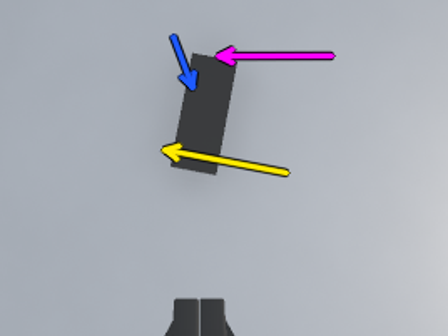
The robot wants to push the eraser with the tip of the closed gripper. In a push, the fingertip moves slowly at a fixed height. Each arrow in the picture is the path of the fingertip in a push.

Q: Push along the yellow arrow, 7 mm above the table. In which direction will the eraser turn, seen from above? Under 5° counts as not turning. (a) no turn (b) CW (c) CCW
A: b
